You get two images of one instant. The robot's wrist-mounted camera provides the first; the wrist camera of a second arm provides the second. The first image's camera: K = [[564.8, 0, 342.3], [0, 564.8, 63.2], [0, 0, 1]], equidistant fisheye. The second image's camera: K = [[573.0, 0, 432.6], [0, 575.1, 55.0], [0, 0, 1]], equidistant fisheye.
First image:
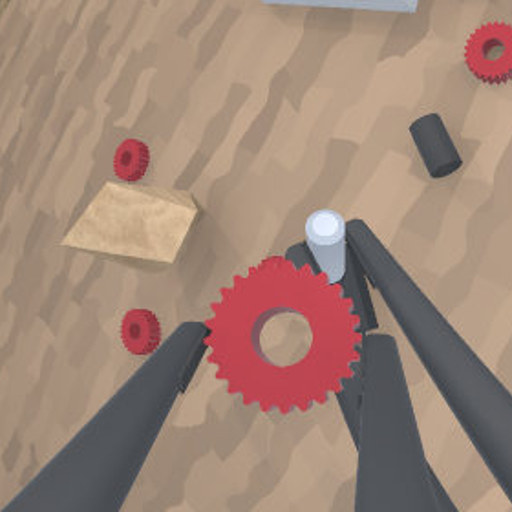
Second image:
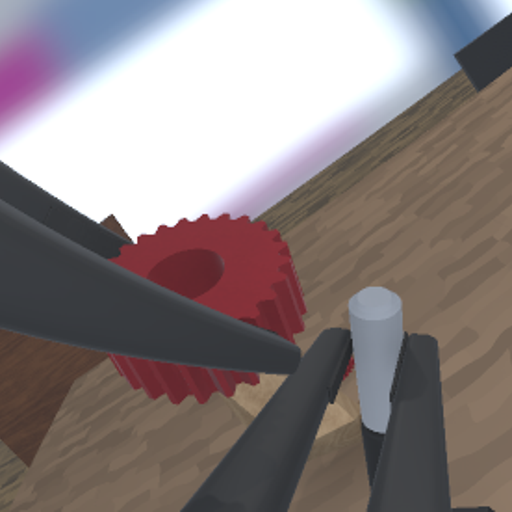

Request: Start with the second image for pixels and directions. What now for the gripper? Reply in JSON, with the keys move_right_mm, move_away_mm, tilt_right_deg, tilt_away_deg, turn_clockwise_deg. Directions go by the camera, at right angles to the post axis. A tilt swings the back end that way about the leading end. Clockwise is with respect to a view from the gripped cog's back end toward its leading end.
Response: {"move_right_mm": 32.1, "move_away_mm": 18.3, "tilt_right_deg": 7, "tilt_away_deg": 4, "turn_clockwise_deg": 0}
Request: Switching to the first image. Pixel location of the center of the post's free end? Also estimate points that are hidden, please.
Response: (325, 224)
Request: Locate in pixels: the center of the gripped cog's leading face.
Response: (288, 339)
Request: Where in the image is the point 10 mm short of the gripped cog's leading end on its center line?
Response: (282, 336)
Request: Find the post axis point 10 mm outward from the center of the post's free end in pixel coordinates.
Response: (324, 209)
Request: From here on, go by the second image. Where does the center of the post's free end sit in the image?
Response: (374, 296)
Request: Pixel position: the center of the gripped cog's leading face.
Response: (206, 324)
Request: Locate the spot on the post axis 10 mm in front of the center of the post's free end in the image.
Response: (371, 257)
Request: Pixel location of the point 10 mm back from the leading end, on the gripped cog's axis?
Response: (186, 280)
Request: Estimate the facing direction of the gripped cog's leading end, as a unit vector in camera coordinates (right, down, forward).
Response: [0.11, 0.94, 0.33]
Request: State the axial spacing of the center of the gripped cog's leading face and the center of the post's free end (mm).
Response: 12
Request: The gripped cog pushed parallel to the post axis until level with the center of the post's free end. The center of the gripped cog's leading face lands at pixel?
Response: (221, 375)
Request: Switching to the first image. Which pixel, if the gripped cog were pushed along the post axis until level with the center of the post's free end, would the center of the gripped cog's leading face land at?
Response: (292, 348)
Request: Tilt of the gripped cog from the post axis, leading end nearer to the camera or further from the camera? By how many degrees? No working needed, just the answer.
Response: 7° further
